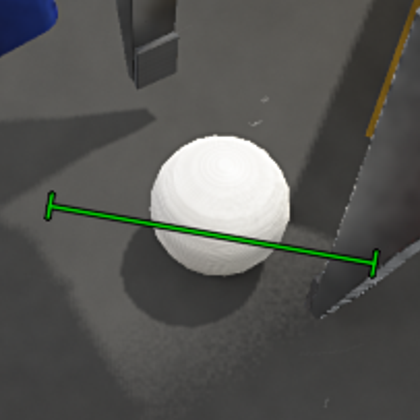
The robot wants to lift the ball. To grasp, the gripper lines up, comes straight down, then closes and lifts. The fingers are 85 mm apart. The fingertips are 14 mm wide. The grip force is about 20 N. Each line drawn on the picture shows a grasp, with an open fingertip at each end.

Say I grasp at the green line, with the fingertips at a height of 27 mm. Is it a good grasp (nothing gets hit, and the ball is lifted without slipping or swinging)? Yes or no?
No
